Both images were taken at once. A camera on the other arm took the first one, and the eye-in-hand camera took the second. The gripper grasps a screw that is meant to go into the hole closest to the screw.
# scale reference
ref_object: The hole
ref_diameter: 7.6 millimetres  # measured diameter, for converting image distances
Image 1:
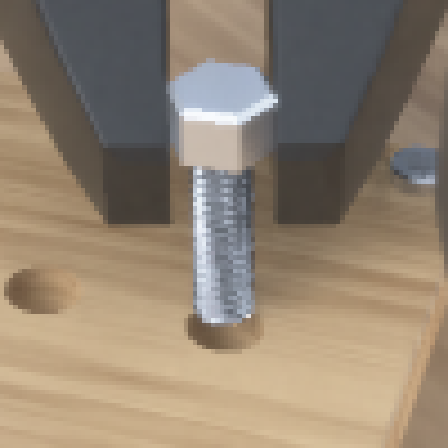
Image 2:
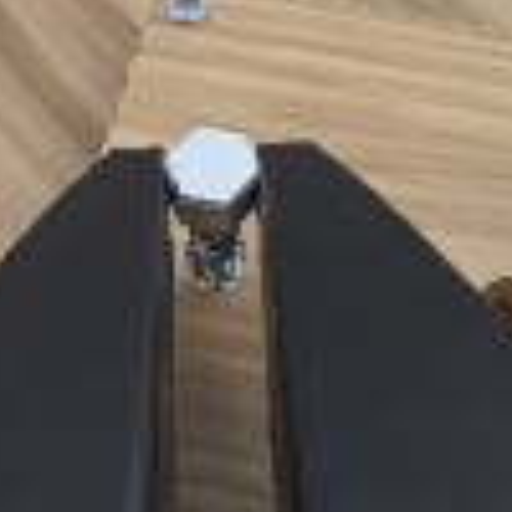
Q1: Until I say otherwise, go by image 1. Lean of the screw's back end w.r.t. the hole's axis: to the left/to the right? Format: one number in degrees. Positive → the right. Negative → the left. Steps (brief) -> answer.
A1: Tip at [223, 307]
20 mm back along its center line: [222, 137]
If it were straight, that would be at [230, 137]
The difference has a component of 8.3 px to the left
At about 10.8 px/mm, that's 8.3 / 10.8 = 0.8 mm
Its back end leans asin(0.8 / 20) = 2° that way, so its tip points to the right
So: -2
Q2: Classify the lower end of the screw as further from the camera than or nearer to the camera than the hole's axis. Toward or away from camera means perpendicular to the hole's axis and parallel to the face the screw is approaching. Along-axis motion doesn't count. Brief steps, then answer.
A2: Image 1: tip at [223, 307], hole at [224, 327]
Image 2: tip at [217, 269], hole at [215, 250]
Let g be the gap along the axis, d the offset away from image 1's camera, and s the offset to the right in image 1
s ≈ -0.2 mm
In image 1 it looks 1.9 mm out along the axis: 0.78 g + 0.62 d = 1.9
In image 2 it looks -2.4 mm out along the axis: 0.44 g - 0.89 d + 0.12 s = -2.4
Solving: g = 0.2 mm, d = 2.8 mm
So: further
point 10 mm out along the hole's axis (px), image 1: [228, 243]
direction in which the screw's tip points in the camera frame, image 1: [0.07, 0.86, 0.51]
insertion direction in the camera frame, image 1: [0.03, 0.86, 0.51]
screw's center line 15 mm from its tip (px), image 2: [214, 212]
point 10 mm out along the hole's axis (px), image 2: [210, 212]
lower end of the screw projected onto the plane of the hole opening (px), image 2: [217, 270]
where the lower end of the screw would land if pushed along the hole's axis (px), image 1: [223, 309]
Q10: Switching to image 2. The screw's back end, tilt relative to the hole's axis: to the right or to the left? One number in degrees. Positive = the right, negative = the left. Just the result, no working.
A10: 2
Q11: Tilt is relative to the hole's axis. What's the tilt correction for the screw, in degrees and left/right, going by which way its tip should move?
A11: 2° right
